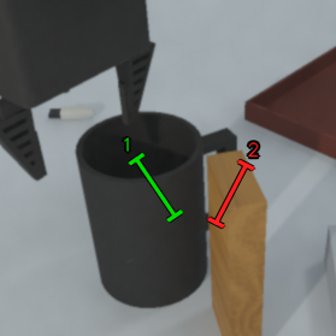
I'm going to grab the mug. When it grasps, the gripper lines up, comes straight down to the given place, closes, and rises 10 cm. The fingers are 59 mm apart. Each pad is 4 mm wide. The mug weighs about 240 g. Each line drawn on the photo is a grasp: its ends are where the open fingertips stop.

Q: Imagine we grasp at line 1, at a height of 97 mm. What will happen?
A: It's held firmly, and lifts cleanly.
